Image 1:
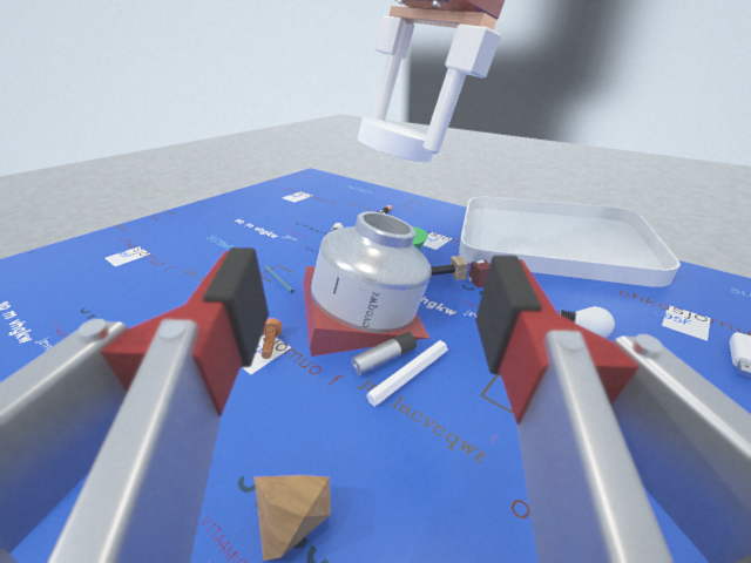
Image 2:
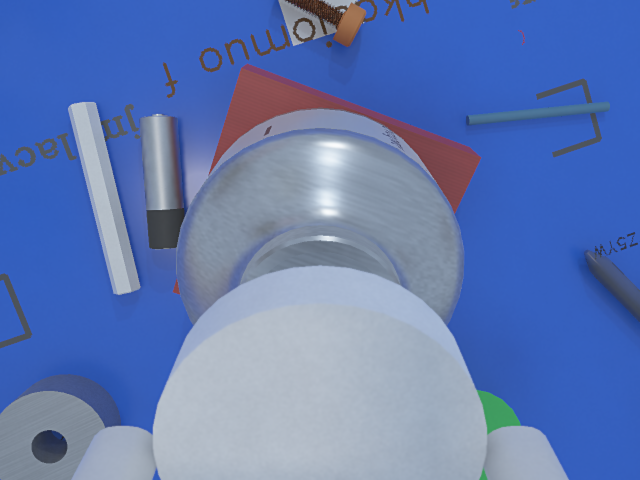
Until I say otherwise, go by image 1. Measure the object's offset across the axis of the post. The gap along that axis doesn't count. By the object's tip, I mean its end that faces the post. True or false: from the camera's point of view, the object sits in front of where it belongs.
True

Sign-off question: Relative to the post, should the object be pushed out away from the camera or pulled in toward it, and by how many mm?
Out away from the camera, 8.6 mm

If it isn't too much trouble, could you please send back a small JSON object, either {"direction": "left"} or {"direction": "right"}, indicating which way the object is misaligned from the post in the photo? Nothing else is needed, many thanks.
{"direction": "left"}
